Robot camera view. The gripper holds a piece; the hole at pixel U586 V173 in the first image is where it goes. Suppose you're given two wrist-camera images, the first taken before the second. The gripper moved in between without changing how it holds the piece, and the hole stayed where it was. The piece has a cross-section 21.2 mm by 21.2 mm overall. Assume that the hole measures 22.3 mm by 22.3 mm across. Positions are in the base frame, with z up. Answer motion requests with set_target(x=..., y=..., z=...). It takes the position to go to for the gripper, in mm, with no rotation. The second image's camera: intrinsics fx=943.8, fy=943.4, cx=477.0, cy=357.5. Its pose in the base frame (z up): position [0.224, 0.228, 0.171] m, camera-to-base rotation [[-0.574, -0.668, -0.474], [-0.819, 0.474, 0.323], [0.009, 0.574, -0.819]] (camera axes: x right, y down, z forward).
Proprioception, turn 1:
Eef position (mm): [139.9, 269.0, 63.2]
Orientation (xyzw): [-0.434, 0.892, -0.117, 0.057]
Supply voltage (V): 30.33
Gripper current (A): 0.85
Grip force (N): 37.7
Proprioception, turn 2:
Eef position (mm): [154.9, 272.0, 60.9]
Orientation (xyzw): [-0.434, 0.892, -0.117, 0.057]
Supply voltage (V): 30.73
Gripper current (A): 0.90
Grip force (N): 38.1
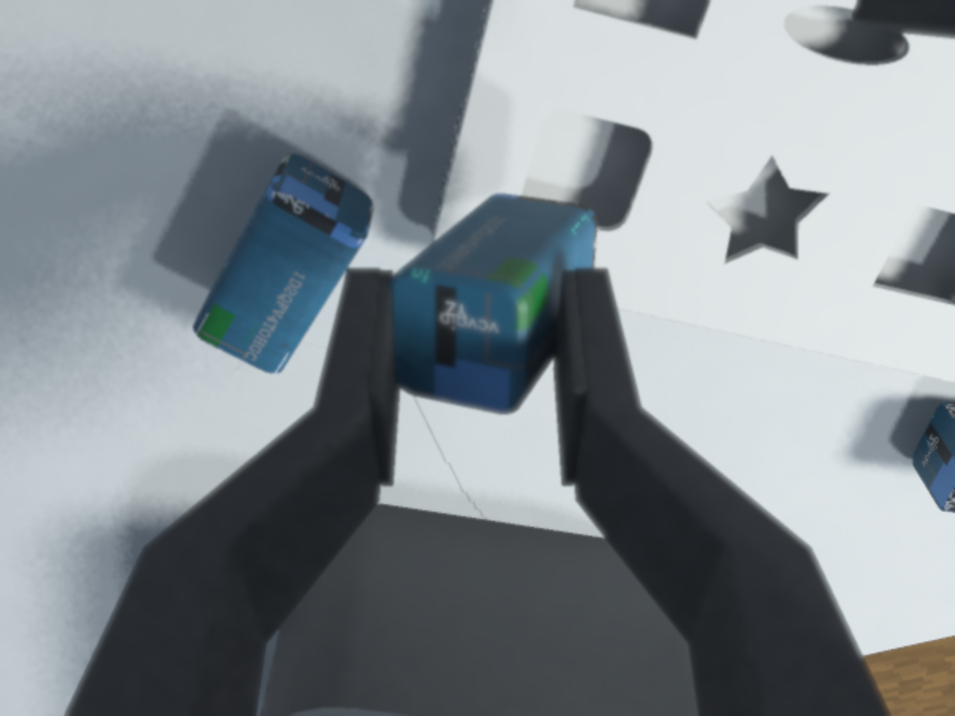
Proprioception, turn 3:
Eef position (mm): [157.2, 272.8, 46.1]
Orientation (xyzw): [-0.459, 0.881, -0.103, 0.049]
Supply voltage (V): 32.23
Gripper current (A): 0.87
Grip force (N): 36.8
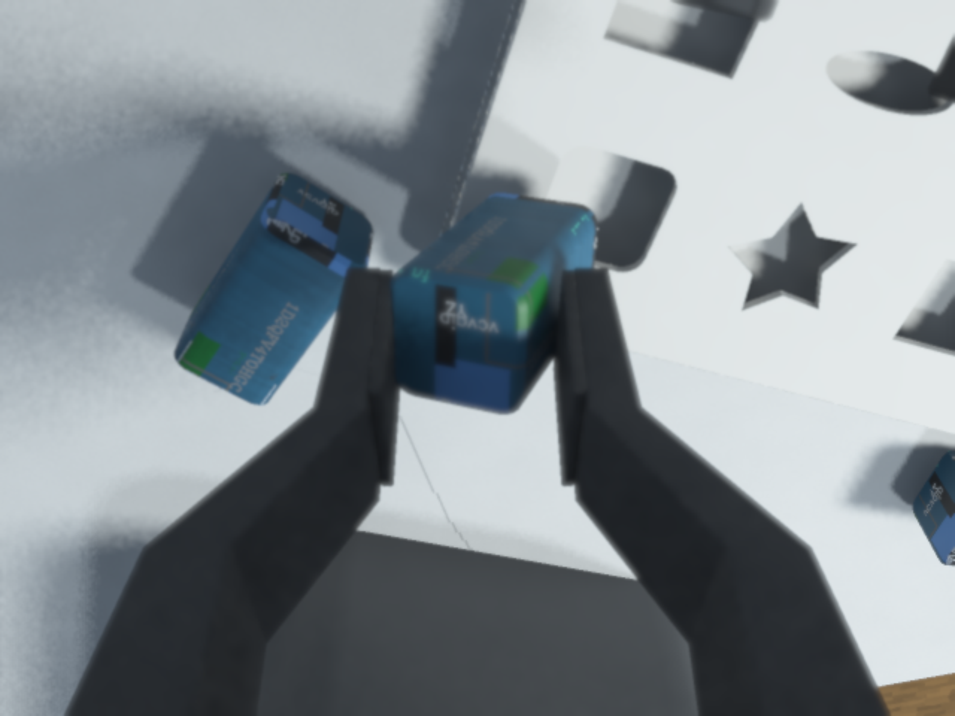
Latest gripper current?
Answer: 0.87 A
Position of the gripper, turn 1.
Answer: [139.9, 269.0, 63.2]
